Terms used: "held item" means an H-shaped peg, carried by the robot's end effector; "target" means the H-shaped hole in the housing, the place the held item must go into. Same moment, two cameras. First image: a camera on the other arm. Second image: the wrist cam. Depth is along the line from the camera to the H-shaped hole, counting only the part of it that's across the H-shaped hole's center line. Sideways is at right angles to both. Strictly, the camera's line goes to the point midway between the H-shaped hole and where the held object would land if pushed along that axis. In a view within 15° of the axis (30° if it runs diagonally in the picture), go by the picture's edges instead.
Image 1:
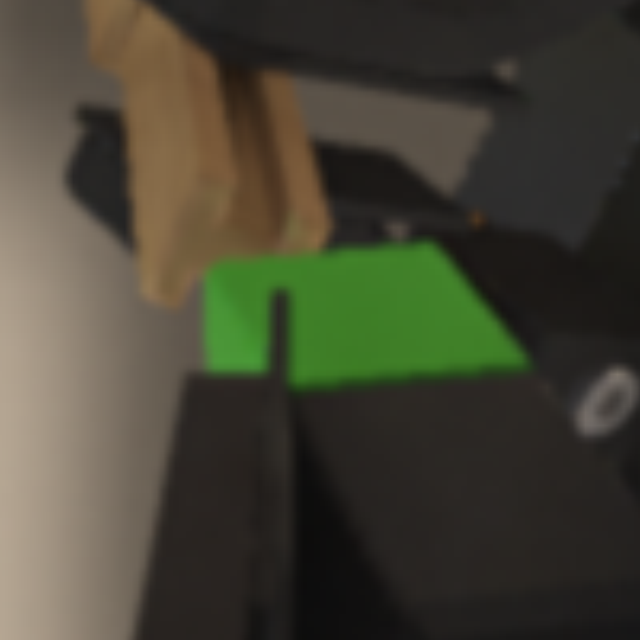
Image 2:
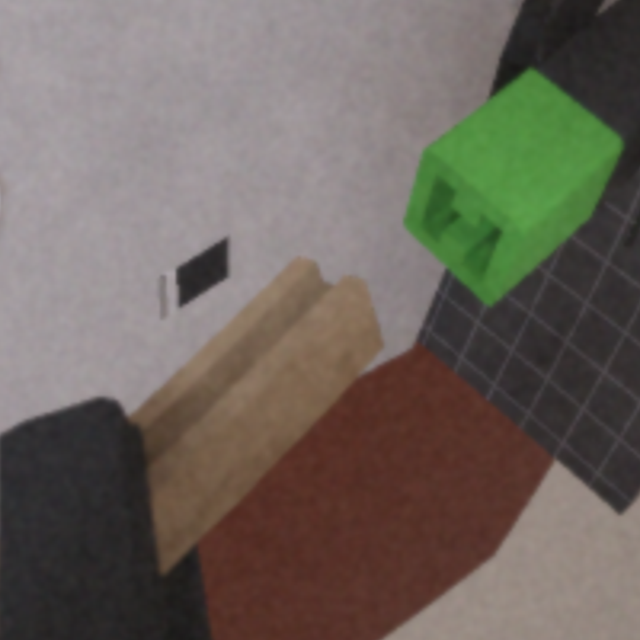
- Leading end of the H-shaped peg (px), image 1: [236, 265]
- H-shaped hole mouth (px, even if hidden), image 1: [324, 365]
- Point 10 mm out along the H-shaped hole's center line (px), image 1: [278, 291]
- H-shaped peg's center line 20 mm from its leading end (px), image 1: [213, 131]
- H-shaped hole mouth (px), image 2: [459, 228]
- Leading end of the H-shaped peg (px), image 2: [344, 297]
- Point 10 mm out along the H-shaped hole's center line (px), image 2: [378, 293]
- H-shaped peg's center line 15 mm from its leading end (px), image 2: [219, 424]
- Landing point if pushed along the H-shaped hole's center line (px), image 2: [442, 221]
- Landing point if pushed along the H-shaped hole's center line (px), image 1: [287, 352]
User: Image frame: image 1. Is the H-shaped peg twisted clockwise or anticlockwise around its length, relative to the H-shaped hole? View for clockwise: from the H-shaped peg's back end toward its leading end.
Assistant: Anticlockwise
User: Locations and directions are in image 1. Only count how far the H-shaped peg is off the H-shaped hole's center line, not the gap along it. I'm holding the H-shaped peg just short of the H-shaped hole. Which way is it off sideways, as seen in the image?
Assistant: Left.
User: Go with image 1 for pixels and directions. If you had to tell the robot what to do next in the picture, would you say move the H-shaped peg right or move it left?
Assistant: I'd say move it right.
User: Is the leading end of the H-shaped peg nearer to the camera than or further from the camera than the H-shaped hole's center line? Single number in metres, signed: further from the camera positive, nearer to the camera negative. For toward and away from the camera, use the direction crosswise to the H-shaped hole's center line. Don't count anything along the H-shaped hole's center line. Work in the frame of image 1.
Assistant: -0.002
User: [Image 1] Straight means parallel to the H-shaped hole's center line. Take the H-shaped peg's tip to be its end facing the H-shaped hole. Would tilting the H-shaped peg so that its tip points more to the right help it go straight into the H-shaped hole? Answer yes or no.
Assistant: yes
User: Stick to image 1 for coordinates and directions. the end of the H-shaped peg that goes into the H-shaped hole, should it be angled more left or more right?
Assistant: right
